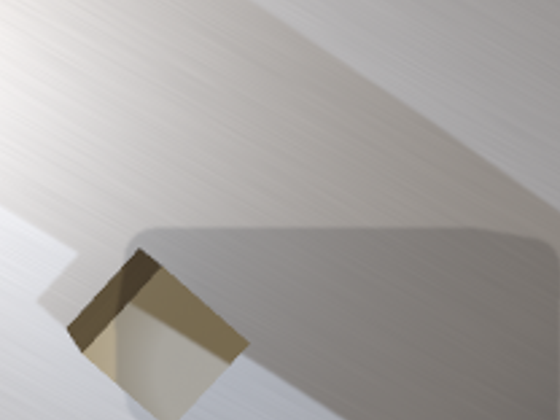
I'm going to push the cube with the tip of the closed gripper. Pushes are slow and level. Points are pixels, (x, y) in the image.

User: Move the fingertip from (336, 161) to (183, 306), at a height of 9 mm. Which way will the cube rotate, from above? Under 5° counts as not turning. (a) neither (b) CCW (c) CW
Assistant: a
